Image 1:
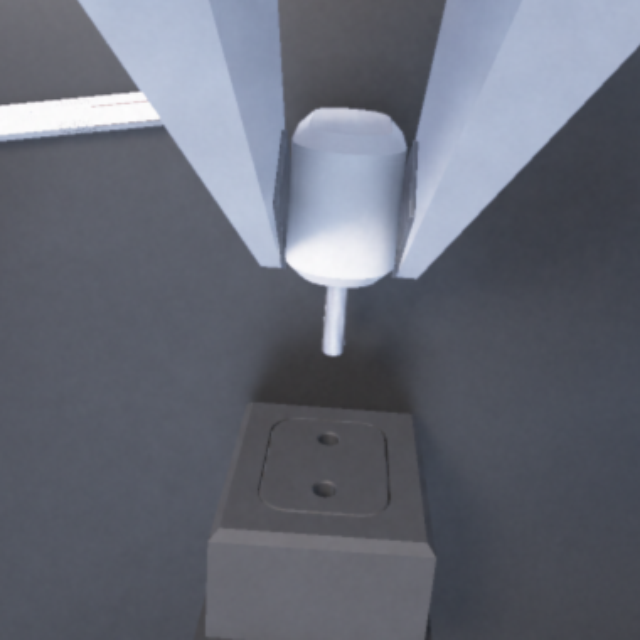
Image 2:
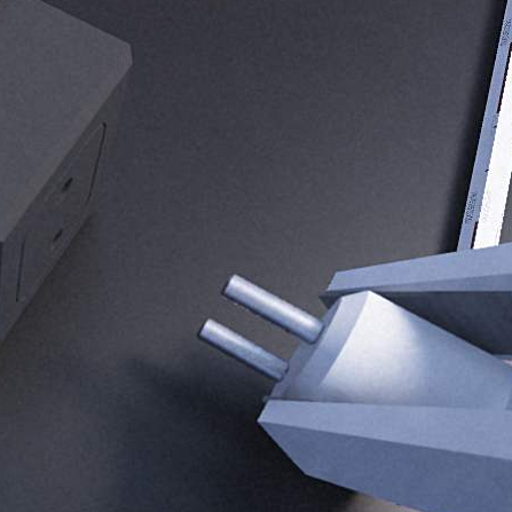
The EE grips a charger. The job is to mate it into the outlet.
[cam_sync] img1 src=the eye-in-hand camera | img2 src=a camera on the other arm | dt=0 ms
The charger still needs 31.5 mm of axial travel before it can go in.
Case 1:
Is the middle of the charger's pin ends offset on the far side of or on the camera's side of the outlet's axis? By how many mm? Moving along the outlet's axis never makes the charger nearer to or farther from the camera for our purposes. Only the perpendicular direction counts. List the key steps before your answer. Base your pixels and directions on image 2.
Image 2: tip at [212, 306], outlet at [59, 217]
Image 1: tip at [334, 332], outlet at [326, 462]
Let g be the gap along the axis, d the offset away from image 2's camera, and s the offset downward in image 2
s ≈ 0.5 mm
In image 2 it looks 31.5 mm out along the axis: 0.98 g + 0.18 d = 31.5
In image 1 it looks -0.7 mm across the axis (right is positive): -0.47 d + 0.88 s = -0.7
Solving: g = 31.7 mm, d = 2.4 mm
Answer: Far side, 2.4 mm
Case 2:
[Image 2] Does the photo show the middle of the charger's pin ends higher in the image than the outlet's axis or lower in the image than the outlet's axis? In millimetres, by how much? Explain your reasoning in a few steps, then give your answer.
Tip at [212, 306], outlet at [59, 217]
Gap along the axis ≈ 31.5 mm
Pushed straight in, it lands at [60, 221]
Its miss has a component of 2.5 px down in the image
Scale that way ≈ 5.39 px/mm
Offset = 2.5 / 5.39 = 0.5 mm
Answer: Lower, 0.5 mm
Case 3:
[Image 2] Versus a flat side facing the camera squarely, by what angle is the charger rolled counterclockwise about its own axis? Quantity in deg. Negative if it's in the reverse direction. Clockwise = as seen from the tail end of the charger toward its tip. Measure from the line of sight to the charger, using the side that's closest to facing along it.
-28
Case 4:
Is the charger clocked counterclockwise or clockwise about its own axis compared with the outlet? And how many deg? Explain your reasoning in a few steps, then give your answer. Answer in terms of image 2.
Across its tip, its midline runs from [207, 315] to [217, 297]
Matched to the outlet, that would run from [207, 315] to [217, 297]
So it's rolled about 0°
Answer: 0°
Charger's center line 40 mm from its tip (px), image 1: [348, 151]
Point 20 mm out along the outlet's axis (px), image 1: [333, 384]
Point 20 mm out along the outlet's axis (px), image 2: [155, 271]
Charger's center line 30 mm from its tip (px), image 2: [373, 395]
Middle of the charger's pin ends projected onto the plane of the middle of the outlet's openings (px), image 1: [324, 455]
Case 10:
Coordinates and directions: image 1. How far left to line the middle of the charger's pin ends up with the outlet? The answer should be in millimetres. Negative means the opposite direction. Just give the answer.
-0.7
